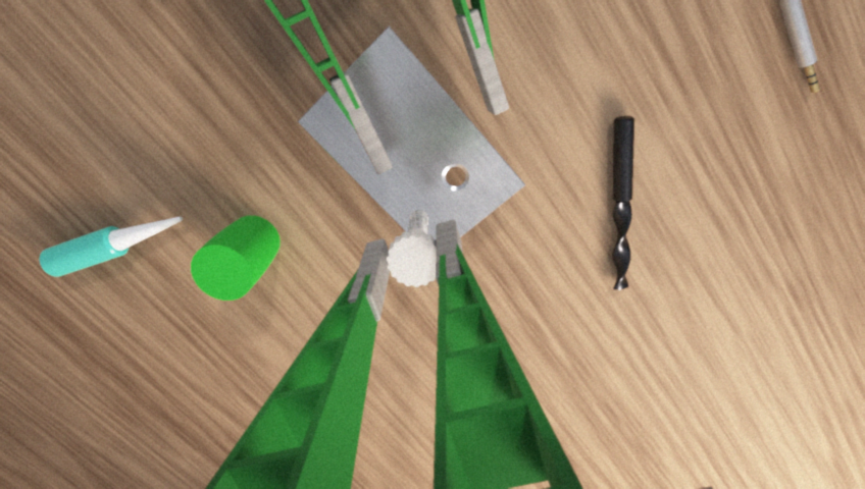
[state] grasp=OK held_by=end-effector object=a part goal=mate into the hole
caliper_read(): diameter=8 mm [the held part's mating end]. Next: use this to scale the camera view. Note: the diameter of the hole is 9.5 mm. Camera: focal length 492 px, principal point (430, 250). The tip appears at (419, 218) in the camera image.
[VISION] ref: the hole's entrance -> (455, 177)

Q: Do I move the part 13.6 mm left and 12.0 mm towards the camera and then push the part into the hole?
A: No. That move goes the wrong way. Tilt the part's tail end 2° left, pivoting on its tip. Shift the part 13.6 mm right and 12.0 mm towards the camera. Then guide it straight in.
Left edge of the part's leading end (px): (410, 217)
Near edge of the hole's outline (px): (456, 167)
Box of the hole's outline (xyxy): [445, 167, 465, 187]
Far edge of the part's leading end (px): (418, 226)
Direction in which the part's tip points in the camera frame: [0.01, -0.40, 0.92]
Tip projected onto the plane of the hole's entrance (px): (423, 198)
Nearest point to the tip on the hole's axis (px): (455, 195)
